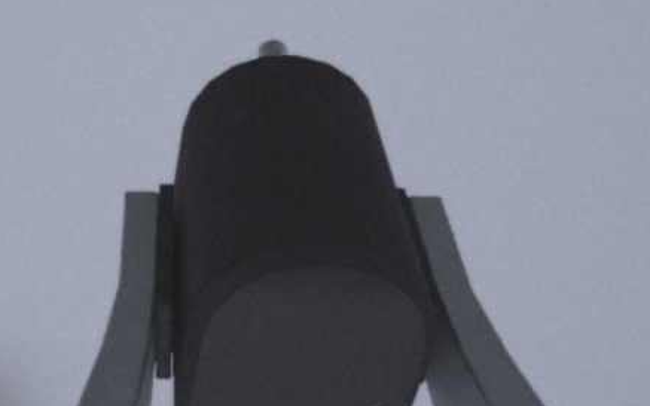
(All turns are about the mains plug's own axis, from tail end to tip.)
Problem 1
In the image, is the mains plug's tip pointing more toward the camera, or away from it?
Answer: Away
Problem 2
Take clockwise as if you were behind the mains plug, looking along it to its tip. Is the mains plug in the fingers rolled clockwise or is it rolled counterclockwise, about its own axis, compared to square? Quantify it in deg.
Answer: 6° clockwise
